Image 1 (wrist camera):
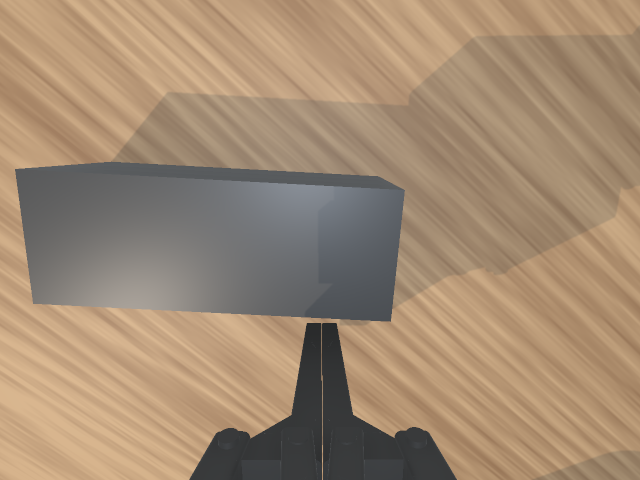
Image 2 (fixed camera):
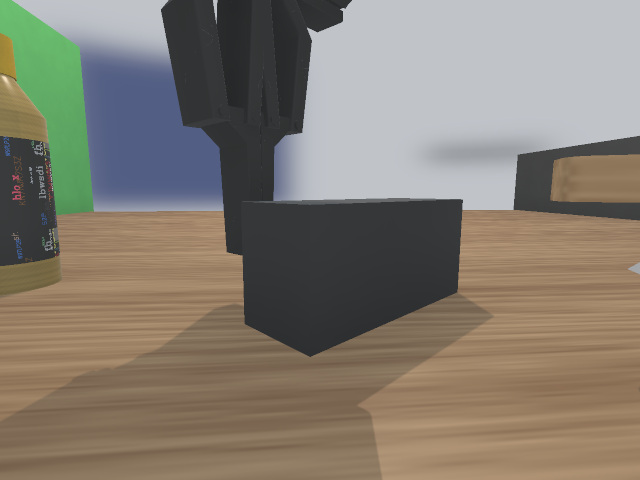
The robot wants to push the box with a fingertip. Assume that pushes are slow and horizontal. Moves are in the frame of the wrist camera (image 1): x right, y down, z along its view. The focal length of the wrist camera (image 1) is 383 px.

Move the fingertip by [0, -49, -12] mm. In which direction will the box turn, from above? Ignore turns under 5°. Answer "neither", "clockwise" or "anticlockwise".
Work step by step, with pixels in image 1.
The push goes from [321, 349] to [321, 216].
In image 1, it goes mostly up.
The center of mass is at [231, 230].
The push's line passes right of the center of mass.
Pushing up, right of the center of mass, turns it counterclockwise.
Answer: anticlockwise
